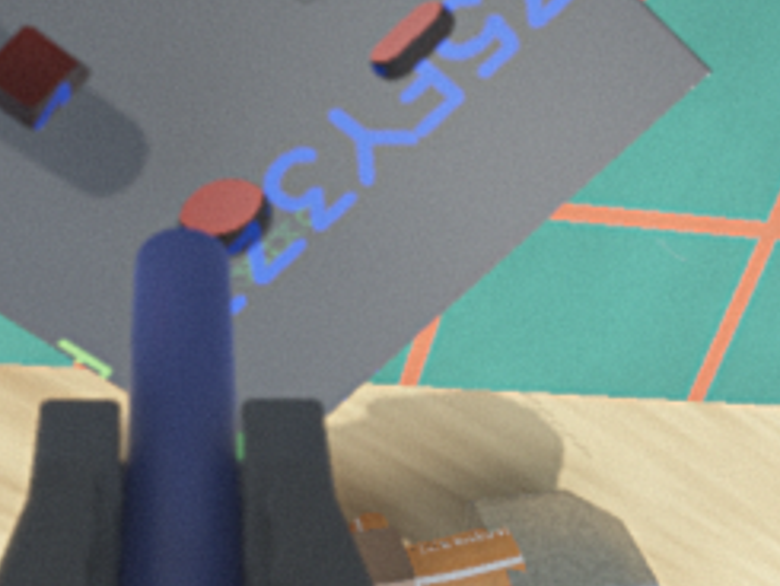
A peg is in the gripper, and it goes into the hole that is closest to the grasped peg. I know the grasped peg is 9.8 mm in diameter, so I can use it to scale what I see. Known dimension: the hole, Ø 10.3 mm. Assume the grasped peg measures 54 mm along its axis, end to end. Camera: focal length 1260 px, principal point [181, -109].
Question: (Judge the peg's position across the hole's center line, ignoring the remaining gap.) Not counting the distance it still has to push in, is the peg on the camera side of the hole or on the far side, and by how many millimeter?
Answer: On the camera side, 3.6 mm.
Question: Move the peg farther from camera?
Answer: Yes
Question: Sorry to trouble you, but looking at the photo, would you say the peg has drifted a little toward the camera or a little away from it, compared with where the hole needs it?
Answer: toward
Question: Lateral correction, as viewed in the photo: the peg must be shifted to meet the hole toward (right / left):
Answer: Right
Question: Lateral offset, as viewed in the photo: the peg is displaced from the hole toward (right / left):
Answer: Left
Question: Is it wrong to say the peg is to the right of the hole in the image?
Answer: Yes
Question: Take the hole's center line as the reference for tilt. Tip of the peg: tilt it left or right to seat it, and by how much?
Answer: Left by 9.8°
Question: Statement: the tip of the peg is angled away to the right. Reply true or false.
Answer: true
